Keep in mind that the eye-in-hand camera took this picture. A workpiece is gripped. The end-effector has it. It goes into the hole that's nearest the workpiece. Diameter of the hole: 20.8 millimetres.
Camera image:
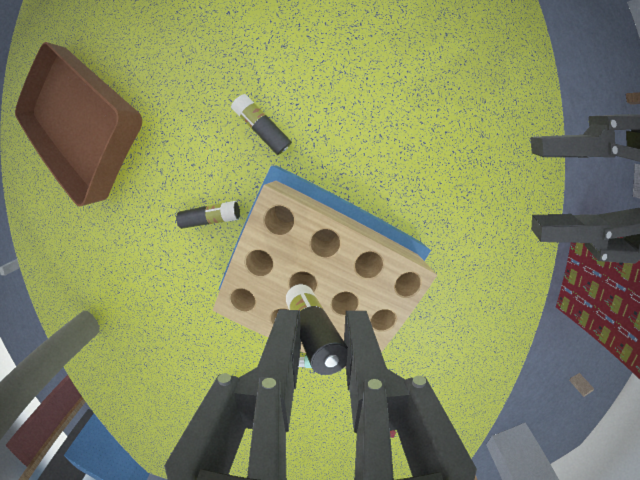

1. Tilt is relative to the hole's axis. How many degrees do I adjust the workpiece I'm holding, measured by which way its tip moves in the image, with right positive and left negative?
16.0°

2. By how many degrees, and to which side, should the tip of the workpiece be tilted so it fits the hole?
16.0° to the right

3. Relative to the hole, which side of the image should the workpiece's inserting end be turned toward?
Right

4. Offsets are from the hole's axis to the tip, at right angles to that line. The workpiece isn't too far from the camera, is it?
No, it isn't.

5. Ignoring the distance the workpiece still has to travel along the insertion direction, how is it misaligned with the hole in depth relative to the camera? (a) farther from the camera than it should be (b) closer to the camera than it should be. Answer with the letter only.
b

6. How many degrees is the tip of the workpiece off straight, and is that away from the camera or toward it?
5.5°, away from the camera

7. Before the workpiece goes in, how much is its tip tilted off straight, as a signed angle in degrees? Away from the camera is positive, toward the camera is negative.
+5.5°
